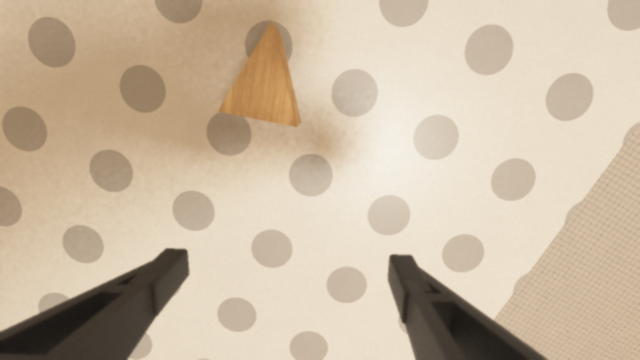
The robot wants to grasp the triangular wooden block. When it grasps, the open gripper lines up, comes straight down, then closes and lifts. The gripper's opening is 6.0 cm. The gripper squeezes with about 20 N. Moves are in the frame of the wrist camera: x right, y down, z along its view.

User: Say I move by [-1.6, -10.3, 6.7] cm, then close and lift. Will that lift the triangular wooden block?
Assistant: Yes

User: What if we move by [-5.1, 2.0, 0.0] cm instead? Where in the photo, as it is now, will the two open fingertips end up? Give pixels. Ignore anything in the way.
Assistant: [21, 329] and [219, 335]

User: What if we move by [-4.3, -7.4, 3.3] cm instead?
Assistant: [112, 56] and [262, 59]

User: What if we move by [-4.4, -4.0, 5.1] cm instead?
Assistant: [136, 146] and [268, 149]
